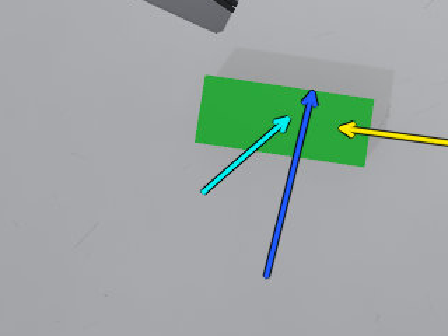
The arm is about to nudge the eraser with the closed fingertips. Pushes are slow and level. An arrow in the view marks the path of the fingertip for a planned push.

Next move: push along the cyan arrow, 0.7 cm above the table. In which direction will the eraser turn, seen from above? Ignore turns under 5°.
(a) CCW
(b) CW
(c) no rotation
b
